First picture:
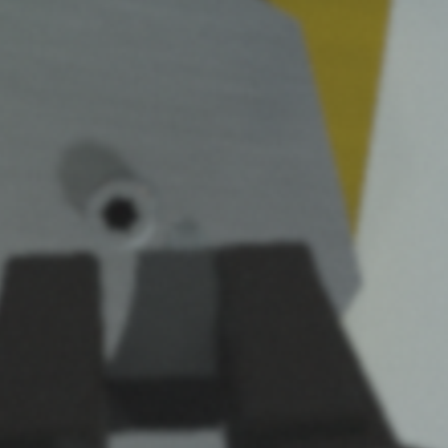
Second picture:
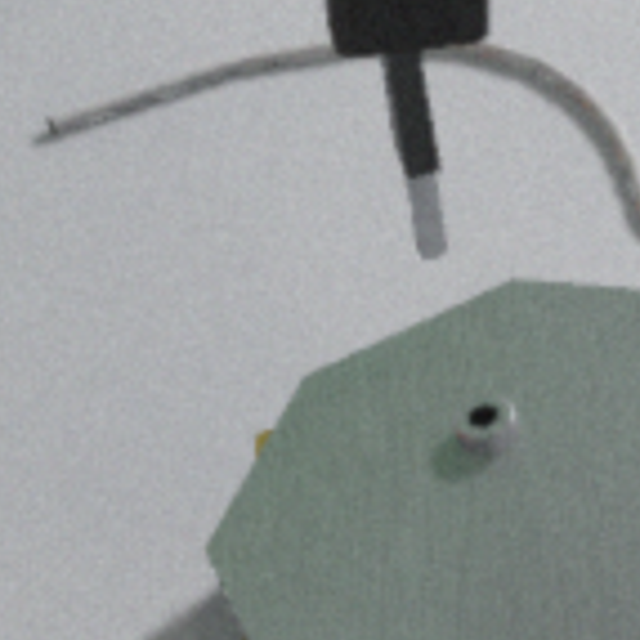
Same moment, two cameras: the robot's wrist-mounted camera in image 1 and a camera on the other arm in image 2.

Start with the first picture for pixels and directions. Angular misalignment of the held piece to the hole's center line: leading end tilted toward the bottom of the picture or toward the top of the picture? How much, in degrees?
5° up
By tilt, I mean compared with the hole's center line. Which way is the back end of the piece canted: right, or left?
It's canted left.
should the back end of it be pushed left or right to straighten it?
right
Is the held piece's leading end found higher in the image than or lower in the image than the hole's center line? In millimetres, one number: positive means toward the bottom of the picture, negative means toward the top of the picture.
-0.5
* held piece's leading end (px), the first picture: x=187, y=235
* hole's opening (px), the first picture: x=120, y=214
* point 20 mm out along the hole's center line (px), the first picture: x=116, y=237
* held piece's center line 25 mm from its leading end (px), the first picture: x=178, y=297
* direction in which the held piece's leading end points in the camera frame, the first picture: [0.07, -0.07, 1.00]
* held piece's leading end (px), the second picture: x=432, y=250
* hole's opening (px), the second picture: x=483, y=416
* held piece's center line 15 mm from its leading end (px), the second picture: x=416, y=154
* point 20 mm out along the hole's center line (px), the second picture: x=450, y=300
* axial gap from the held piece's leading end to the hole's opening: 22.5 mm
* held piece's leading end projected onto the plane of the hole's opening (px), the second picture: x=470, y=381
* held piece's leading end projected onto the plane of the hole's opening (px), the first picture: x=183, y=209
